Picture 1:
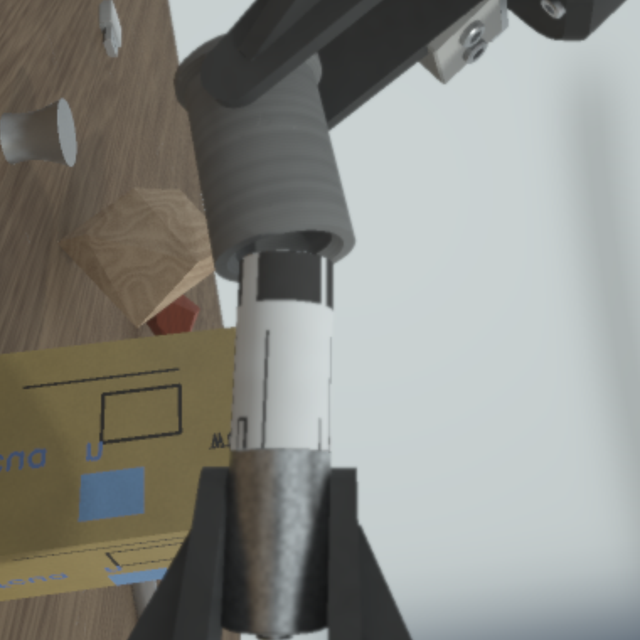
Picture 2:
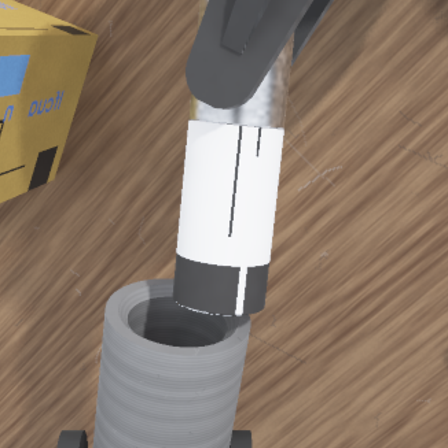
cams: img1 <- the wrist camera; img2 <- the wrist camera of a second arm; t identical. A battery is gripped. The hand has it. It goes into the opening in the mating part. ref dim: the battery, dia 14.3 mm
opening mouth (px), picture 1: [285, 255]
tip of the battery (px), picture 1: [286, 262]
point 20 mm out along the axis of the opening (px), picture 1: [311, 377]
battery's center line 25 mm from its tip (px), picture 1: [281, 432]
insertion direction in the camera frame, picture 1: [-0.22, -0.88, 0.41]
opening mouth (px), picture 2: [178, 313]
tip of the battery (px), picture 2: [218, 303]
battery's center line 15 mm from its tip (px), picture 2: [228, 207]
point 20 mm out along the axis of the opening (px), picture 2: [194, 195]
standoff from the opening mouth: 3 mm
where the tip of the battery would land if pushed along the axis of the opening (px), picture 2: [215, 321]
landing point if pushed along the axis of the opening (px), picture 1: [282, 242]
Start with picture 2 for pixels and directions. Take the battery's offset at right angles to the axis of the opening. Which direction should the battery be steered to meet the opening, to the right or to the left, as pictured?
It should be steered to the left.
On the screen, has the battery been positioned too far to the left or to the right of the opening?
It has been positioned too far to the right.
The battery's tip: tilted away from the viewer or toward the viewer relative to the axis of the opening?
toward
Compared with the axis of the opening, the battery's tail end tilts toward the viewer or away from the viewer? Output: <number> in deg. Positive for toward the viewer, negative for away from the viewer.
-14
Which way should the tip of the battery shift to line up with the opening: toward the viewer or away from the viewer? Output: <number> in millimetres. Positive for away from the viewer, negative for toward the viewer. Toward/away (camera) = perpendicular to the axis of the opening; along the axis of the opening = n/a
1
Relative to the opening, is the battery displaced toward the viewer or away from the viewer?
Toward the viewer
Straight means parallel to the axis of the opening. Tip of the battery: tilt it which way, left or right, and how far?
2° to the left
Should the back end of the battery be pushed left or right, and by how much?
Right, 2°
